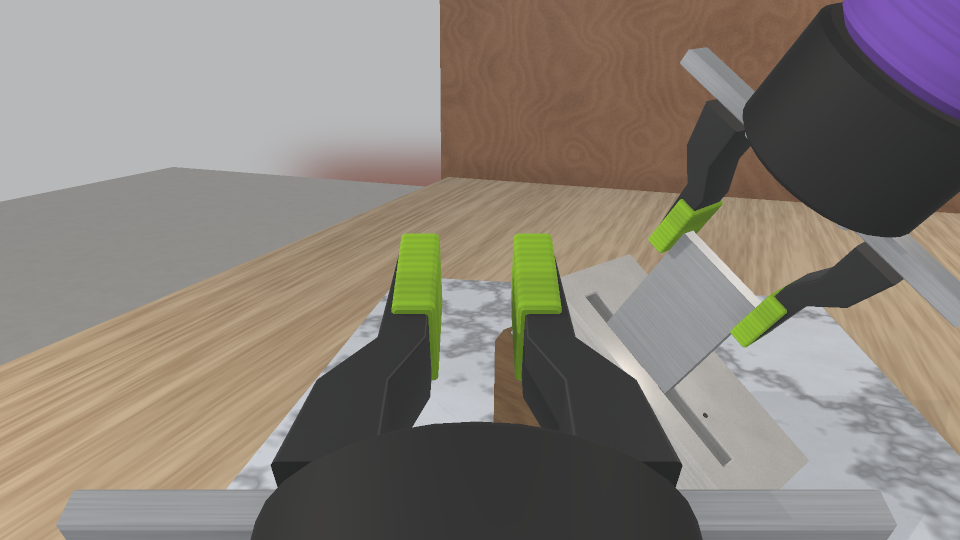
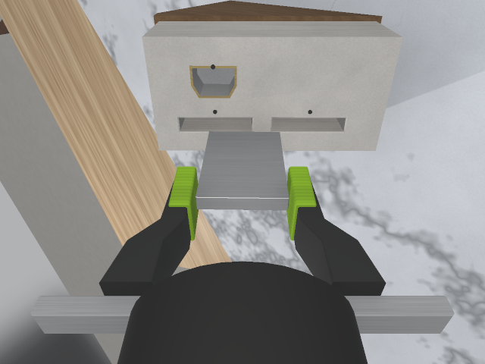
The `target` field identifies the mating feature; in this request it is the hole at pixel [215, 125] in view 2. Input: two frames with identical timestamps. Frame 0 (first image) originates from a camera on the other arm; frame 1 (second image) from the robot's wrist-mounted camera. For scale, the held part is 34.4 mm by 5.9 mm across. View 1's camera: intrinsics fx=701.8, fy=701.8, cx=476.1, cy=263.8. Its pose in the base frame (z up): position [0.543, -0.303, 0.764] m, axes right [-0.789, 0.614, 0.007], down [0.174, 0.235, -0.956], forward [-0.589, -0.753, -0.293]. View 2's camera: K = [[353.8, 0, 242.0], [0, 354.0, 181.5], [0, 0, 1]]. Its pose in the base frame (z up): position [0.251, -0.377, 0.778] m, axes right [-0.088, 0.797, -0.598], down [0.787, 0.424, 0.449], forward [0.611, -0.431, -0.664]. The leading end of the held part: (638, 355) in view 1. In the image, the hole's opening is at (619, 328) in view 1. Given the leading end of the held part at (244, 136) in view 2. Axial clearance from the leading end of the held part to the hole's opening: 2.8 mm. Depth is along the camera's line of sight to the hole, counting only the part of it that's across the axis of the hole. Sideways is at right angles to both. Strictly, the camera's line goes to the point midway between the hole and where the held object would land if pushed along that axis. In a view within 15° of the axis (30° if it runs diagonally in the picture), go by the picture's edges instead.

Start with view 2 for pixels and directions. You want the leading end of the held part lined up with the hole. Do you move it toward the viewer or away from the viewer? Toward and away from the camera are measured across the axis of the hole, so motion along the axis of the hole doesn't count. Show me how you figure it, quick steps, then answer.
View 2: tip at (244, 136), hole at (215, 125)
View 1: tip at (638, 355), hole at (619, 328)
Let g be the gap along the axis, d the offset away from view 2's camera, and s the offset to the right in view 2
s ≈ 14.5 mm
In view 2 it looks 3.2 mm out along the axis: 0.43 g + 0.9 d - 0.09 s = 3.2
In view 1 it looks -2.6 mm out along the axis: 0.8 g - 0.57 d - 0.19 s = -2.6
Solving: g = 2.8 mm, d = 3.7 mm
So: toward

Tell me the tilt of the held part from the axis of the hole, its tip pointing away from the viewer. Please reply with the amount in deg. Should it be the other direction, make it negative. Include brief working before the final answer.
Tip at (244, 136)
50 mm back along its center line: (242, 200)
If it were straight, that would be at (244, 197)
The difference has a component of 3.0 px away from the viewer
At about 2.14 px/mm, that's 3.0 / 2.14 = 1.4 mm
Its back end leans asin(1.4 / 50) = 2° that way, so its tip points toward the viewer
So: -2

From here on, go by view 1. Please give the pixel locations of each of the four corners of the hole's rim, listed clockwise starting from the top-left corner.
(585, 296), (596, 292), (653, 360), (642, 366)

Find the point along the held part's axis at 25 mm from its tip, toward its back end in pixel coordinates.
(676, 316)

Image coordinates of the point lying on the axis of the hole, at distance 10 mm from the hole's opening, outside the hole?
(633, 313)

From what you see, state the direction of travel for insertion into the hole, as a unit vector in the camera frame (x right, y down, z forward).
[-0.42, 0.64, 0.64]

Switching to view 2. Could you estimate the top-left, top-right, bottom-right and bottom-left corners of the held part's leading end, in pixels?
(209, 131), (279, 131), (279, 142), (209, 141)

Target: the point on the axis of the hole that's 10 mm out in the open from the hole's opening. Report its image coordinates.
(214, 134)

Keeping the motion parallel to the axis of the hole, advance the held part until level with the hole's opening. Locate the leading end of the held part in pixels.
(244, 134)

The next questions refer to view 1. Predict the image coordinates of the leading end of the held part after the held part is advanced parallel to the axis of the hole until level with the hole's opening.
(634, 359)
